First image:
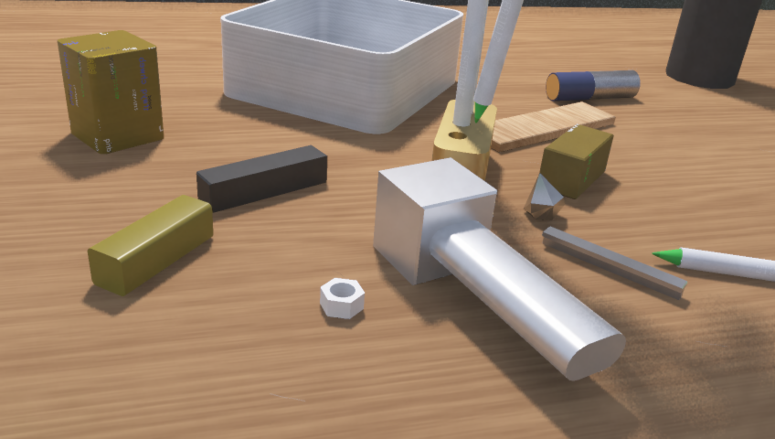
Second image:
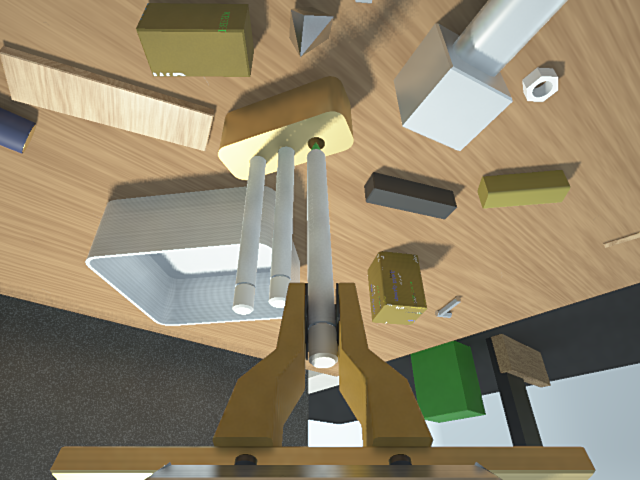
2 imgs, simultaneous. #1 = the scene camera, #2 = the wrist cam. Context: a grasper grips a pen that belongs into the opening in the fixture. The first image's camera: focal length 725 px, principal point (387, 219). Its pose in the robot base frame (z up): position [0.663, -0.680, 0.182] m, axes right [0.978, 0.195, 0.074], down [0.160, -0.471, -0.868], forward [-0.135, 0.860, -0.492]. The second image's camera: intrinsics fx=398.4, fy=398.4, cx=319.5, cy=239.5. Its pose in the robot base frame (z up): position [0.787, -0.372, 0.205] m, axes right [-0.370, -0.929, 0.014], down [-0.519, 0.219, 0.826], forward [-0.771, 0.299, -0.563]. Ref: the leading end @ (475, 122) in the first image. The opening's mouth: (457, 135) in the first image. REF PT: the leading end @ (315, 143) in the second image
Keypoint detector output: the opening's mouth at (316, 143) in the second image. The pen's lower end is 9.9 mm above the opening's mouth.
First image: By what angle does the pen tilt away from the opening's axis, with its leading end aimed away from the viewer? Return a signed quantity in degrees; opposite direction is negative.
+4.5

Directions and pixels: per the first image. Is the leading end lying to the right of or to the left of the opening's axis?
right

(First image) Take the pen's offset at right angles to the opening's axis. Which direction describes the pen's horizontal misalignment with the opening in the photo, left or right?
Right

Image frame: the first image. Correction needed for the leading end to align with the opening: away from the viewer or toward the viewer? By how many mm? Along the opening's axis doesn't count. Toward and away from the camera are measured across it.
away, 3.6 mm

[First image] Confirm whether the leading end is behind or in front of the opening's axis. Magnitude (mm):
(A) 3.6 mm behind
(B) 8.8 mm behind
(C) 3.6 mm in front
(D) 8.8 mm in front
C

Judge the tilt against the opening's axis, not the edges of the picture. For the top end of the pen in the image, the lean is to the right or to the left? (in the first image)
right
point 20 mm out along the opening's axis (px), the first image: (462, 100)
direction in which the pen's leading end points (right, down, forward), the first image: [-0.20, 0.80, 0.57]
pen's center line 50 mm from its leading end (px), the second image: (317, 205)
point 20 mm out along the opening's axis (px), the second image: (316, 169)
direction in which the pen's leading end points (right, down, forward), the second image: [-0.03, -0.73, 0.69]
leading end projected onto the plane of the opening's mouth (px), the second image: (315, 130)
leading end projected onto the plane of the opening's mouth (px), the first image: (473, 140)

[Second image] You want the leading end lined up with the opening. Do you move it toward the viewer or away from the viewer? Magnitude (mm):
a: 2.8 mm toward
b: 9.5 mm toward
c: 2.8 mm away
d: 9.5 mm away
d

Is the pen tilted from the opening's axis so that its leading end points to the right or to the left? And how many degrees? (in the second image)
left, 0.8°

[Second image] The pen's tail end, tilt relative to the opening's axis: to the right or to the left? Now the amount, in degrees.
right, 0.8°
